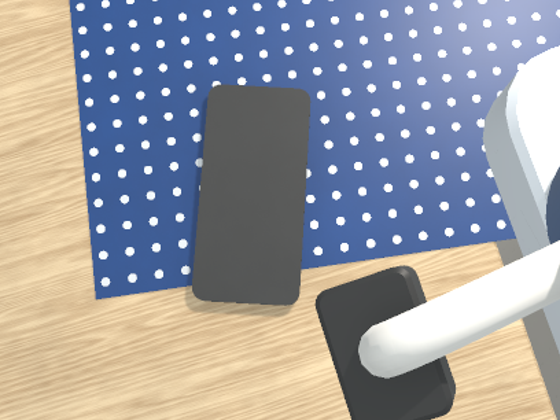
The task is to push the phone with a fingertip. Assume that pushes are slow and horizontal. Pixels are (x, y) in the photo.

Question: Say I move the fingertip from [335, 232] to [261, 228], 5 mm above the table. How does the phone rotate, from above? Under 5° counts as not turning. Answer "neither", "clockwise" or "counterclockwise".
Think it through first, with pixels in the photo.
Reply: In the photo, it goes mostly left.
The center of mass is at [253, 192].
The push's line passes below the center of mass.
Pushing left, below the center of mass, turns it clockwise.
Answer: clockwise
